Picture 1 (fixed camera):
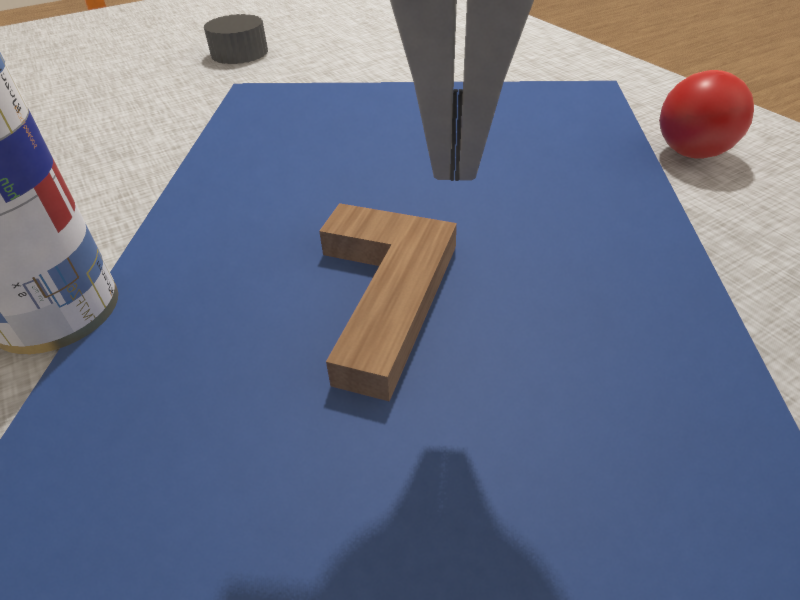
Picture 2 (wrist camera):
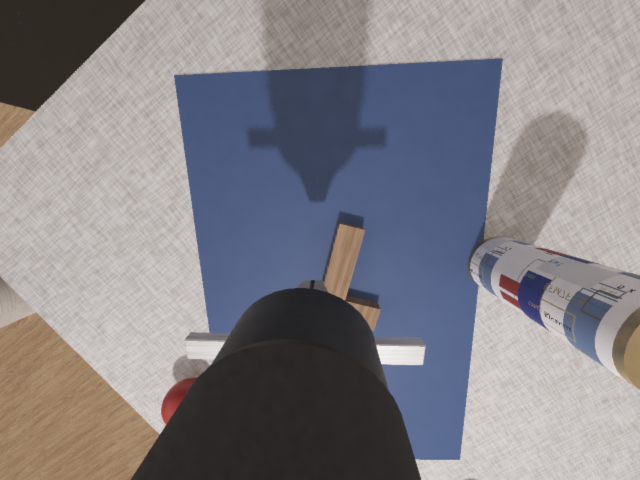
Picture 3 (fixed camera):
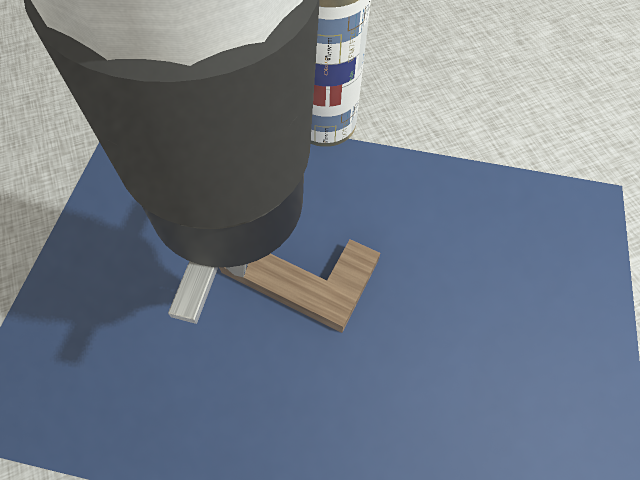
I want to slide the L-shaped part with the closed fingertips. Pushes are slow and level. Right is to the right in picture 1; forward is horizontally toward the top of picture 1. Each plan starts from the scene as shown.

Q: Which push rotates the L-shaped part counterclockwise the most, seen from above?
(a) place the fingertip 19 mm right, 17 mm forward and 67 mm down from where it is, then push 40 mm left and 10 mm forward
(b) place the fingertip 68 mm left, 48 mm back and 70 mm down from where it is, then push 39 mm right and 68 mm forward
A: (b)
